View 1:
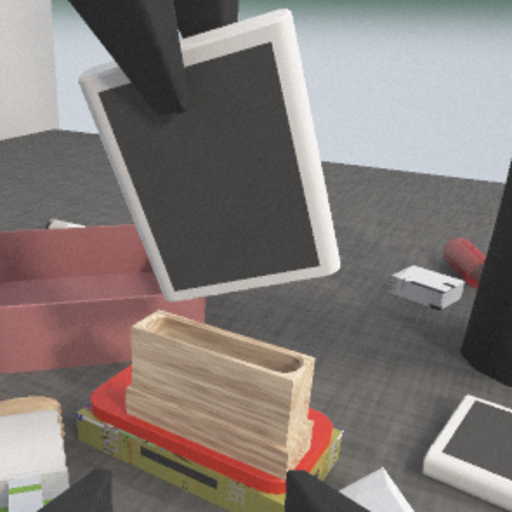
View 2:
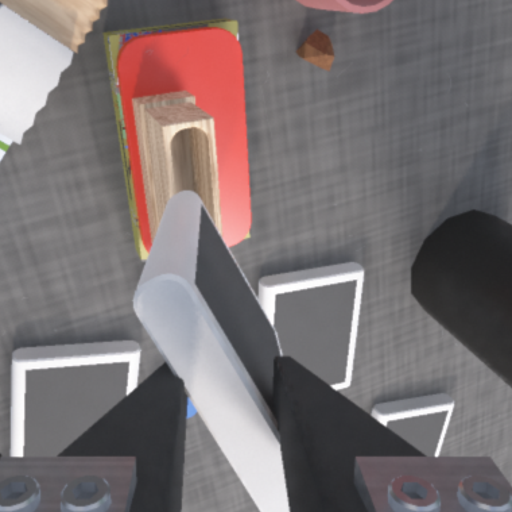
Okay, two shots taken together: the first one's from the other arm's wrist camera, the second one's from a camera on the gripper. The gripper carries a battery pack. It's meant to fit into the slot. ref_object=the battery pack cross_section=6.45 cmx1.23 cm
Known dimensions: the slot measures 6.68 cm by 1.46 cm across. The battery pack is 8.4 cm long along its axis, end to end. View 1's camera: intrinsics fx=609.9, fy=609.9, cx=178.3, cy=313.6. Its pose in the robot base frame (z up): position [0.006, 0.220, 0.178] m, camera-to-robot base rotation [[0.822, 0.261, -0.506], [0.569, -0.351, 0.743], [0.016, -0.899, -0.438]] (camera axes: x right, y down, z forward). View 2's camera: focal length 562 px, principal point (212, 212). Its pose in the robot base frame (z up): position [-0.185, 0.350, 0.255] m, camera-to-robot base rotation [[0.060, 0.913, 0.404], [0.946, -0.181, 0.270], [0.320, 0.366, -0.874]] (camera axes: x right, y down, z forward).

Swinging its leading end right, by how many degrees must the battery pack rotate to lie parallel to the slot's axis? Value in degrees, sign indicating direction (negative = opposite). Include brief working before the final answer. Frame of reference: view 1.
Leading end at (249, 281)
50 mm back along its center line: (210, 153)
If it were straight, that would be at (259, 139)
The difference has a component of 47.3 px left
At about 3.13 px/mm, that's 47.3 / 3.13 = 15.1 mm
Its back end leans asin(15.1 / 50) = 18° that way, so its leading end points right
Answer: -18
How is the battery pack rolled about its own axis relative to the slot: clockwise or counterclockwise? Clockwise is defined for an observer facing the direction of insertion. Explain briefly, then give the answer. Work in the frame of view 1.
Across its leading end, its midline runs from (168, 295) to (337, 265)
Matched to the slot, that would run from (179, 276) to (331, 286)
So it's rolled about 23° counterclockwise
Answer: Counterclockwise
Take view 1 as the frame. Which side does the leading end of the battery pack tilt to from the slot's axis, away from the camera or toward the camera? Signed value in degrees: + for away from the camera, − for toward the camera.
11
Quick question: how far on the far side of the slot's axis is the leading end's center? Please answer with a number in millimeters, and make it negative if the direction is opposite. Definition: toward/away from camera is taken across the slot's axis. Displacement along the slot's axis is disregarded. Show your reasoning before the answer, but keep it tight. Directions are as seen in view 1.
View 1: leading end at (249, 281), slot at (219, 341)
View 2: leading end at (223, 272), slot at (197, 213)
Let g be the gap along the axis, d the offset away from view 1's camera, and s the offset to the right in view 1
s ≈ 9.8 mm
In view 1 it looks 22.2 mm out along the axis: 0.88 g + 0.47 d - 0.01 s = 22.2
In view 2 it looks -6.0 mm across the axis (right is positive): 1.0 d - 0.05 s = -6.0
Solving: g = 28.3 mm, d = -5.5 mm
Answer: -5.5
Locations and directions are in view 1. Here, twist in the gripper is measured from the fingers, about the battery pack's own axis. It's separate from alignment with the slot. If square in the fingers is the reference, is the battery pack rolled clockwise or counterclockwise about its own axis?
Counterclockwise
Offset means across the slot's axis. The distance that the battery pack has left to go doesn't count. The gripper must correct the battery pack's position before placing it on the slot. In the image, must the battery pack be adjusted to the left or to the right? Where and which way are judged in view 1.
To the left
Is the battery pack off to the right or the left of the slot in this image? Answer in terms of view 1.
The right
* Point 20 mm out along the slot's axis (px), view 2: (214, 234)
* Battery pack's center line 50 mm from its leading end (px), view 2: (226, 337)
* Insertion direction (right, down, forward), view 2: [-0.32, -0.37, 0.87]
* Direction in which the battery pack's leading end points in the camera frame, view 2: [0.00, -0.23, 0.97]
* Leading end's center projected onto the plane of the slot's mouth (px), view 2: (198, 239)
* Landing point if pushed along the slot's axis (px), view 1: (244, 349)
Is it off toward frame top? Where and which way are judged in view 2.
No
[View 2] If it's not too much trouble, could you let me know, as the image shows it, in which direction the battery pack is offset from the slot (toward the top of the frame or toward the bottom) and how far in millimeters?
Toward the bottom of the frame, 11.3 mm
